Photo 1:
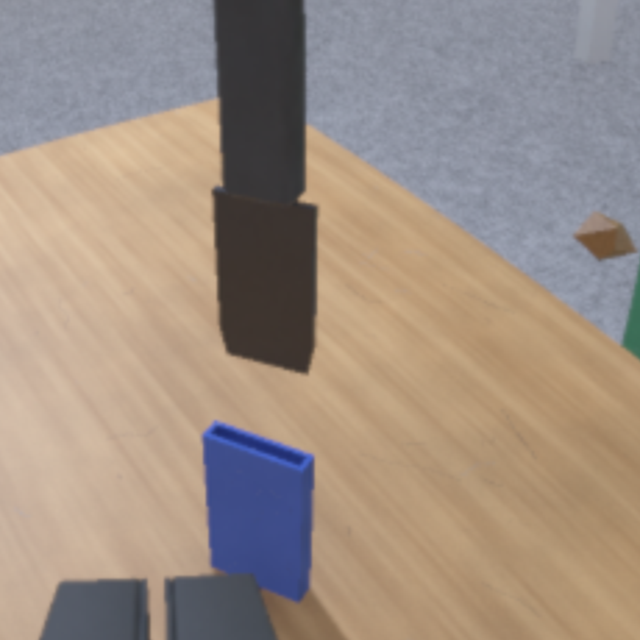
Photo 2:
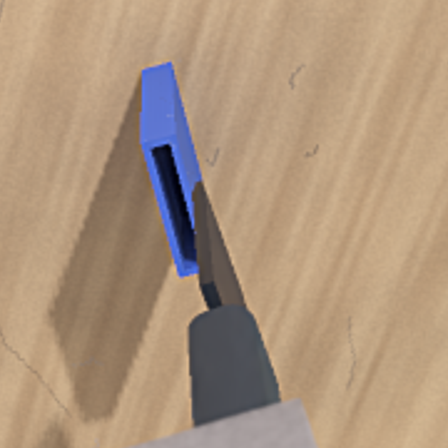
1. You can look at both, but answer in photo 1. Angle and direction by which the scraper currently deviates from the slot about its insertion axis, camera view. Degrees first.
5° counterclockwise

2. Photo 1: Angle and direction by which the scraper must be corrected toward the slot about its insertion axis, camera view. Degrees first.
5° clockwise

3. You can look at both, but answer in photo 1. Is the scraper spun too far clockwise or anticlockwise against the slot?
anticlockwise

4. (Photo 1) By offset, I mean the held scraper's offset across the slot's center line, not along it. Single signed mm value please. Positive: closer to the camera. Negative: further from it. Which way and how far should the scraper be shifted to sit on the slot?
6.4

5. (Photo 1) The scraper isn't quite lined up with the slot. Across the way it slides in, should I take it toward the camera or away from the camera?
toward

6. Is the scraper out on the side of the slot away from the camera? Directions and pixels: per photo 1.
Yes

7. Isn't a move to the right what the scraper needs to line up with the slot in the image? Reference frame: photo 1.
No

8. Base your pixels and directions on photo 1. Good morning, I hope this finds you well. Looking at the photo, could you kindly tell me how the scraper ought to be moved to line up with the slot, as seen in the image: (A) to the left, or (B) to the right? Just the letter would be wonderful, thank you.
A
